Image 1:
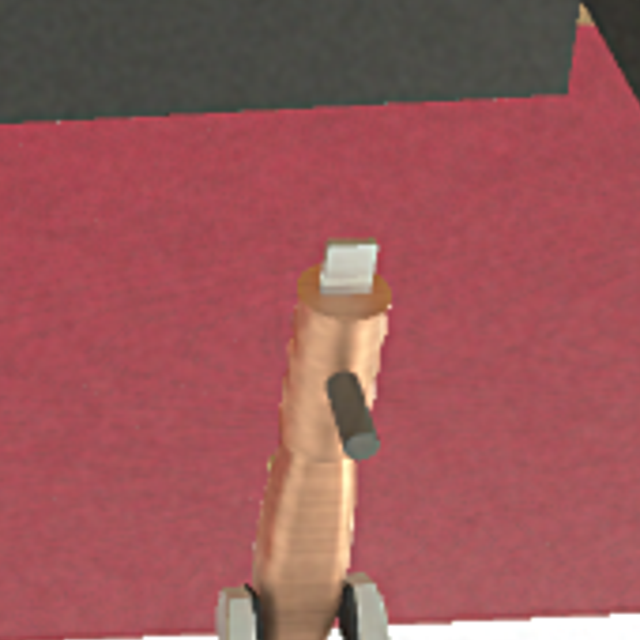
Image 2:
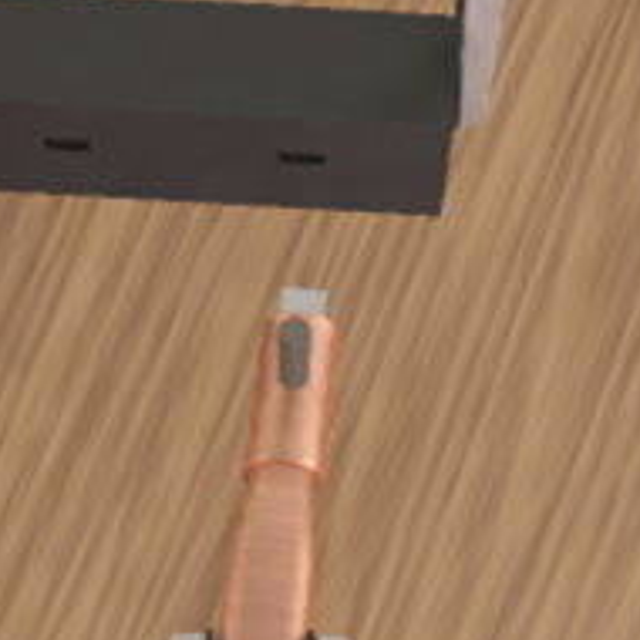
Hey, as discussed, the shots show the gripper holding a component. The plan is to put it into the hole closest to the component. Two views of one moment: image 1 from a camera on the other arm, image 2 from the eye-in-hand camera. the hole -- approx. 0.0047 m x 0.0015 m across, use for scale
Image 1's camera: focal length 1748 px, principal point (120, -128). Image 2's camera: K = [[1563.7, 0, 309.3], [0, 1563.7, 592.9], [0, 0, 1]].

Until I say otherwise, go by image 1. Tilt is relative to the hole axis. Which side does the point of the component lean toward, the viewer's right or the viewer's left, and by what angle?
The viewer's right, 3°
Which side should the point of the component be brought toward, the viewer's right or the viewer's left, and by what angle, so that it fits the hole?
The viewer's left, 3°
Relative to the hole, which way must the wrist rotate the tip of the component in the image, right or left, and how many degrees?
Left, 3 degrees
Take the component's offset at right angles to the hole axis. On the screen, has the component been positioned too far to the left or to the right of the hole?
It has been positioned too far to the right.
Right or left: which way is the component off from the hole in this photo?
It's off to the right.
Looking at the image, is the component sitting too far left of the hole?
No
